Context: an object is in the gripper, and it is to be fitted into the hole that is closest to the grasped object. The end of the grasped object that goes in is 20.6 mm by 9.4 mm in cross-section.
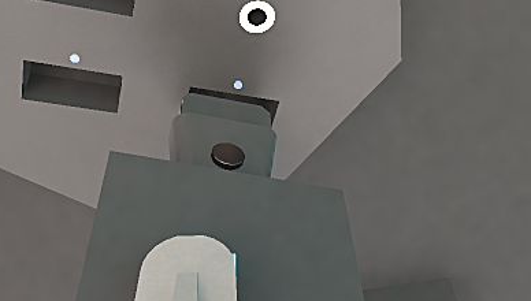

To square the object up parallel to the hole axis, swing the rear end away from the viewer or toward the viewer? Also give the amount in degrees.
away, 1°

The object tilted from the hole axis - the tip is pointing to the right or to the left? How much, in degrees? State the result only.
right, 3°

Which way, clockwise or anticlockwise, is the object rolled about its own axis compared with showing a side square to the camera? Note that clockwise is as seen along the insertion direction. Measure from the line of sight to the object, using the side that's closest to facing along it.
clockwise

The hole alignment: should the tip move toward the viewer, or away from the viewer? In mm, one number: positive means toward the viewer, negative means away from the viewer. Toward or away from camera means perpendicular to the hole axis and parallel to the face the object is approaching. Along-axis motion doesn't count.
-2
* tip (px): x=222, y=112
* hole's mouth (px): x=230, y=112
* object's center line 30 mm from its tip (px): x=221, y=198
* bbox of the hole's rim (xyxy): [181, 86, 279, 135]
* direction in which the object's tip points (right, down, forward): [-0.03, -0.61, 0.80]
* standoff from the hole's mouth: 3 mm
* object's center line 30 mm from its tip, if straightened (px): x=229, y=199
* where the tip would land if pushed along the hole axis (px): x=222, y=106
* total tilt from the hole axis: 3°
